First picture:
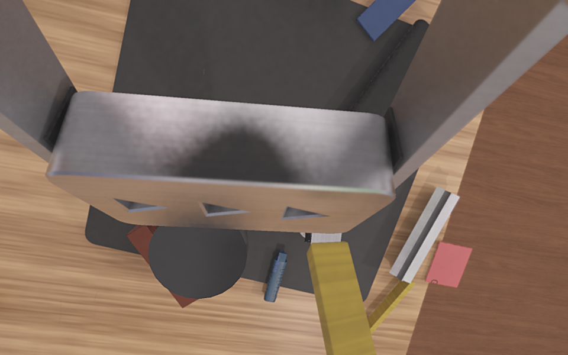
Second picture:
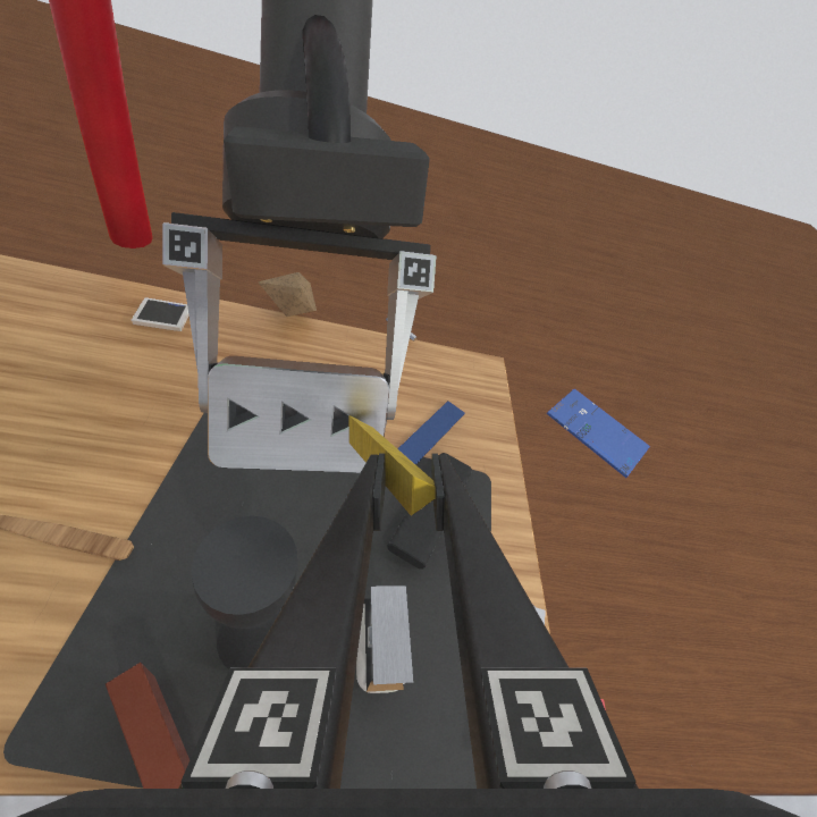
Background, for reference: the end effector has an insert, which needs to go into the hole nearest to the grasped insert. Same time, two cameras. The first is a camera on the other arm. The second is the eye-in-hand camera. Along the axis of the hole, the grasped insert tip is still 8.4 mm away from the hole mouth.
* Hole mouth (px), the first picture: x=299, y=214
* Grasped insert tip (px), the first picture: x=321, y=245
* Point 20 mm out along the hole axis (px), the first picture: x=298, y=288
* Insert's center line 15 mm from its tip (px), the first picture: x=334, y=302
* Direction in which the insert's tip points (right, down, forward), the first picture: [-0.17, -0.90, 0.41]
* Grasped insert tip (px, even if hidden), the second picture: x=356, y=428
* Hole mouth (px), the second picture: x=341, y=421
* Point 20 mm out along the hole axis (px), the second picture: x=343, y=436
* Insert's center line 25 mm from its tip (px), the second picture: x=373, y=444
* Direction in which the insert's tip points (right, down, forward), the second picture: [-0.37, -0.23, 0.90]
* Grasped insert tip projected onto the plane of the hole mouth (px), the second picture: x=355, y=422
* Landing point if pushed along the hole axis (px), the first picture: x=320, y=215

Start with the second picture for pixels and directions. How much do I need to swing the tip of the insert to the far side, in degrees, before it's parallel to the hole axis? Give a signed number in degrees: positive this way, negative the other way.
-1.1

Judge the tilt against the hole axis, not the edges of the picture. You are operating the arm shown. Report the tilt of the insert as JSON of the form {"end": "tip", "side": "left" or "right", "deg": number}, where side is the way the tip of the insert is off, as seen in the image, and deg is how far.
{"end": "tip", "side": "left", "deg": 11.4}

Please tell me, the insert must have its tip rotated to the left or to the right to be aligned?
To the right.

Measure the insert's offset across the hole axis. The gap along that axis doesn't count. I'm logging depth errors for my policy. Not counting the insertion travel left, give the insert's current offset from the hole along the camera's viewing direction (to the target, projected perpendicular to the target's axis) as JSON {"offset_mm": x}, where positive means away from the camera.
{"offset_mm": 2}

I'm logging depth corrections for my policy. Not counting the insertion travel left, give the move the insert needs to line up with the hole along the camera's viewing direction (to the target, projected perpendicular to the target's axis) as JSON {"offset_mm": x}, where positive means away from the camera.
{"offset_mm": -2}

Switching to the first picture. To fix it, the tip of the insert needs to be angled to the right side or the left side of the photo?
It needs to be angled to the right side.

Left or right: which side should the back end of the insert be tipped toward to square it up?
Left
